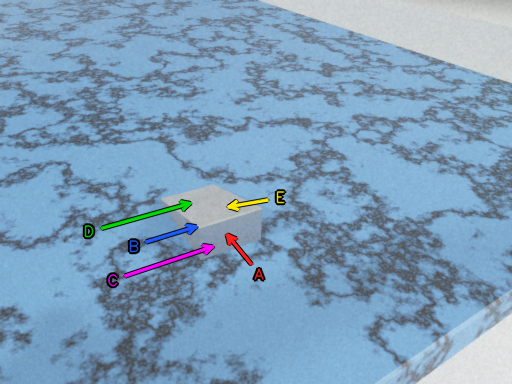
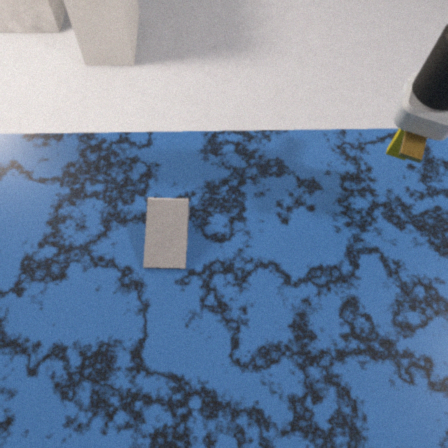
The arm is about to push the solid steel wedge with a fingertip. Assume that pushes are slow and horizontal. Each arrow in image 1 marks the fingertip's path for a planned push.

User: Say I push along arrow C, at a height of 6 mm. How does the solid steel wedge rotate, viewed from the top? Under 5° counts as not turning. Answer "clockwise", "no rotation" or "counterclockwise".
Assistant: counterclockwise
